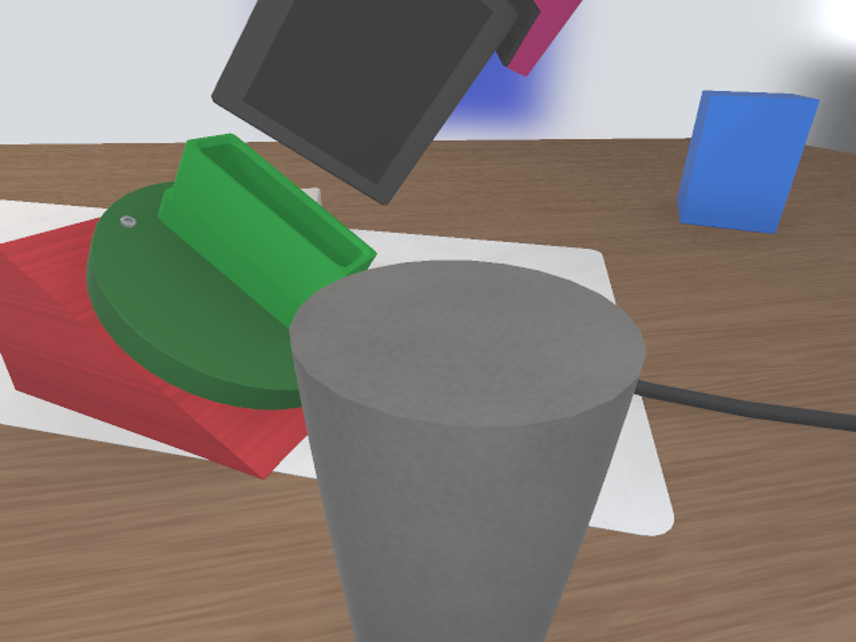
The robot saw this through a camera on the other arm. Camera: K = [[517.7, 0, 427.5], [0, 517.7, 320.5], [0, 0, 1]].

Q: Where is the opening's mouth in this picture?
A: [285, 199]
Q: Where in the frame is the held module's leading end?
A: [305, 151]
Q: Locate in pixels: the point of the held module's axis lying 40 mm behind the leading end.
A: [375, 34]
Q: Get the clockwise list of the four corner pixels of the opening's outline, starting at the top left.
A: [197, 144], [233, 138], [368, 250], [343, 266]
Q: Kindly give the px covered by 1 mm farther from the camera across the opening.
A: 1.6
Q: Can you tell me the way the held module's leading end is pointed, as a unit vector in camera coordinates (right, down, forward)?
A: [-0.59, 0.72, 0.38]
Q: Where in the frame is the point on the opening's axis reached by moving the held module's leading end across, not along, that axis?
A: [305, 156]
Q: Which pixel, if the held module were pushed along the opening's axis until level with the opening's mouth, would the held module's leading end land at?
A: [286, 195]
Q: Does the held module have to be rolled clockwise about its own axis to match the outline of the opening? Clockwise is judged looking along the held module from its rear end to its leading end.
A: yes
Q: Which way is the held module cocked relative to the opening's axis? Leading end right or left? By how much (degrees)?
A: left, 6°
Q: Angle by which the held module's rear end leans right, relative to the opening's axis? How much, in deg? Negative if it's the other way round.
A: 6
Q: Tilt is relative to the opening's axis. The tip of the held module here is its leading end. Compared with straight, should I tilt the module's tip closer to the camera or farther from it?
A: Farther from the camera.
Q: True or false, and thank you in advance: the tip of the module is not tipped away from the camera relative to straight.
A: True
